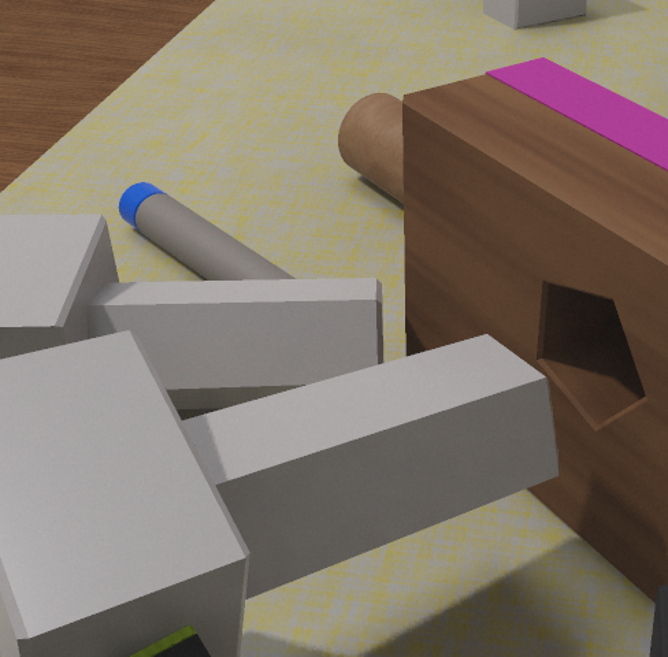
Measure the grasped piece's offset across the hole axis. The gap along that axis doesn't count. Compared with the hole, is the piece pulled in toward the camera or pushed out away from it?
Pushed out
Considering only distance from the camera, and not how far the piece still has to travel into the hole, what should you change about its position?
Move it closer to the camera
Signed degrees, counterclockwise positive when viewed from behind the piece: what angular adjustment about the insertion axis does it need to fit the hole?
+12
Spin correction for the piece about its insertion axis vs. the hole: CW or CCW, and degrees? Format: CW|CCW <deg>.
CCW 12
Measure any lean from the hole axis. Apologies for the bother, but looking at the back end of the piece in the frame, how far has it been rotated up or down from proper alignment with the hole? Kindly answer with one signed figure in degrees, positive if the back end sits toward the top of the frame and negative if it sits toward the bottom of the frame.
+7°
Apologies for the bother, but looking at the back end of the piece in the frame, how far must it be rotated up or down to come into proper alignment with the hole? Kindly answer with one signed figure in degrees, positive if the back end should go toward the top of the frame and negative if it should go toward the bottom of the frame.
-7°
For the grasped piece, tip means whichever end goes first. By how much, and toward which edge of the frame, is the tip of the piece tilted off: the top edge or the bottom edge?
7° toward the bottom edge
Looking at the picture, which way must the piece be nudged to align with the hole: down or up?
Up
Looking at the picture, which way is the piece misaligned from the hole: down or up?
Down
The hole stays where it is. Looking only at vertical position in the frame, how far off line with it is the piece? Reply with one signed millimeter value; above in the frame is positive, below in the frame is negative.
-3.8 mm
